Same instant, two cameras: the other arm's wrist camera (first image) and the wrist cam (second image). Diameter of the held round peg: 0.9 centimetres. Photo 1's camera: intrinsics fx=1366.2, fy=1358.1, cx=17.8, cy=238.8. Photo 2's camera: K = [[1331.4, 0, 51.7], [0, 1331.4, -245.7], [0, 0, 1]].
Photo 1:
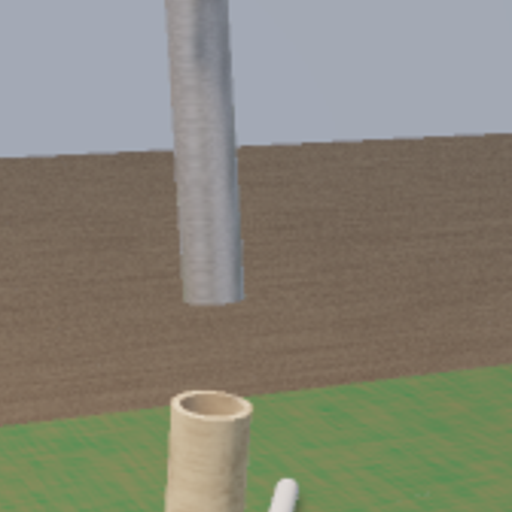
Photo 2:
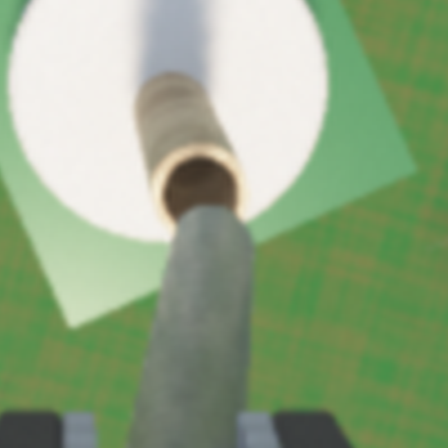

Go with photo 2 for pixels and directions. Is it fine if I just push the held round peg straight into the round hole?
No. Tilt the held round peg's rear end 9° right and 3° away from the camera, pivoting on its tip. Shift the held round peg 0.6 mm right. Then guide it straight in.
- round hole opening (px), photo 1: [211, 405]
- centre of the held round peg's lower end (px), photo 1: [214, 299]
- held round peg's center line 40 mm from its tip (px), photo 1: [197, 28]
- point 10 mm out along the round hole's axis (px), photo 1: [215, 342]
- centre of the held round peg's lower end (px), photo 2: [212, 246]
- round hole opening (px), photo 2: [200, 194]
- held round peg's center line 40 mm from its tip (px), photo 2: [189, 428]
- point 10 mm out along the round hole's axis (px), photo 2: [210, 223]
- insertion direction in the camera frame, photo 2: [0.00, 0.01, 1.00]
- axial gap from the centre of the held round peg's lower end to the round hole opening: 16.7 mm
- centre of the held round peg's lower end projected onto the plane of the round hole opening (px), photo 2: [195, 196]
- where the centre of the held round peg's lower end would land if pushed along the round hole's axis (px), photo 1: [207, 404]
